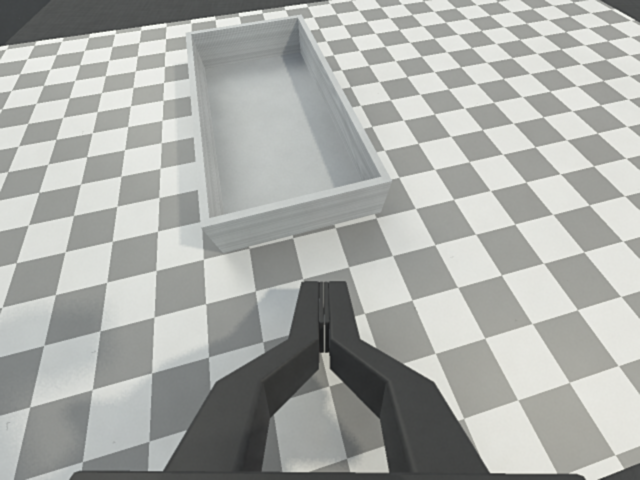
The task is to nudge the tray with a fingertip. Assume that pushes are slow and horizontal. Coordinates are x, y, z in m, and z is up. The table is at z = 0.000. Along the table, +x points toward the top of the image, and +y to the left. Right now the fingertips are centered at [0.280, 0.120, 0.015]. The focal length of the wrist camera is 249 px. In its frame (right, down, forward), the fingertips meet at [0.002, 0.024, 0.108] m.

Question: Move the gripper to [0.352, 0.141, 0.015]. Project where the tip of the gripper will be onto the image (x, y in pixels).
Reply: [287, 170]

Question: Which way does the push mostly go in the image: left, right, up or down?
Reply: up

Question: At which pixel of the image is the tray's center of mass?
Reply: [271, 117]

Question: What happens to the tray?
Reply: It slides along with almost no turn.
